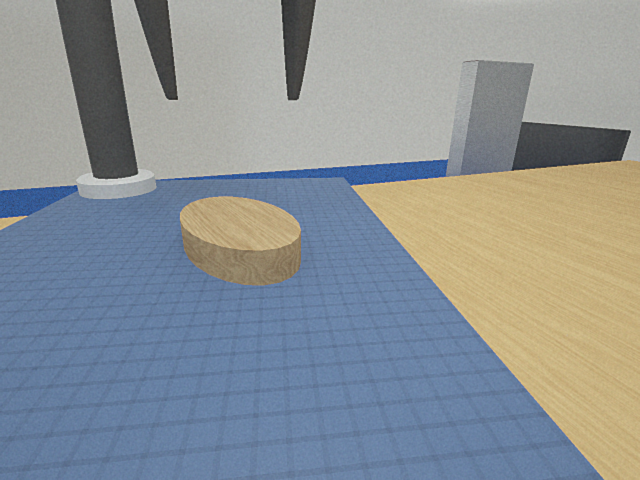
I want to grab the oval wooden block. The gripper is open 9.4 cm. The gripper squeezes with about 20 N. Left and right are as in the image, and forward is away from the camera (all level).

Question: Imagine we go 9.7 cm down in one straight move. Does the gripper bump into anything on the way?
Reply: Yes.
